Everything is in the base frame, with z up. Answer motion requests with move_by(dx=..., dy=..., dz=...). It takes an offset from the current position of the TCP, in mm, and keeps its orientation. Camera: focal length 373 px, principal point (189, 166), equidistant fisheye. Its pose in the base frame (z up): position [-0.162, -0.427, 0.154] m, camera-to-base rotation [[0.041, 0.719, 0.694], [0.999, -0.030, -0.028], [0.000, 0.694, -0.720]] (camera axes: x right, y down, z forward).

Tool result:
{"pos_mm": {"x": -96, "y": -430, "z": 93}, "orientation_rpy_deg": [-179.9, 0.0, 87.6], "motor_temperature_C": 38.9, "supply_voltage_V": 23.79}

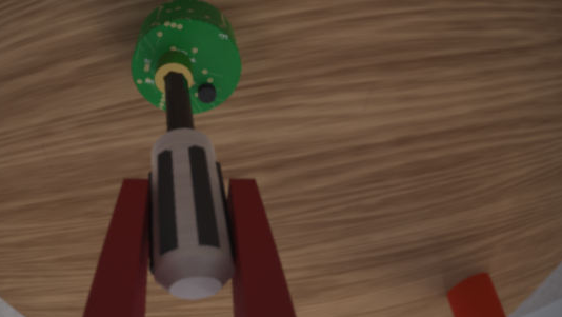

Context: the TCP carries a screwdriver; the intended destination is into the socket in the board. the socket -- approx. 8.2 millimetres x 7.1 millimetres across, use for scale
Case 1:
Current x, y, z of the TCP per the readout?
{"x": -96, "y": -430, "z": 93}
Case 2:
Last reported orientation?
[-179.9, 0.0, 87.6]
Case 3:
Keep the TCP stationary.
move_by(dx=0, dy=0, dz=0)
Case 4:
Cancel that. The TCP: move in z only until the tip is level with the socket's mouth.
move_by(dx=0, dy=0, dz=-10)
